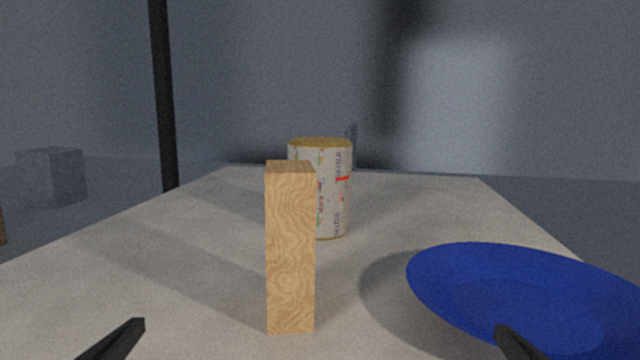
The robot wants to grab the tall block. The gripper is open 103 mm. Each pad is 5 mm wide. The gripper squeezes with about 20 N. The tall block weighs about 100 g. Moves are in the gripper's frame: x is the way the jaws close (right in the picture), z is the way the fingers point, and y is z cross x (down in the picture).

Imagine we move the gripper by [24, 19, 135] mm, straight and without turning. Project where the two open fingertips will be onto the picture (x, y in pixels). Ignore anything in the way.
[280, 227] and [434, 230]

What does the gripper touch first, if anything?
The tall block

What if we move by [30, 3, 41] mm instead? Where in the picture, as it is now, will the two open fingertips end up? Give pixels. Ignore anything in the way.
[267, 271] and [521, 277]

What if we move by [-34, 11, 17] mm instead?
[74, 321] and [370, 328]
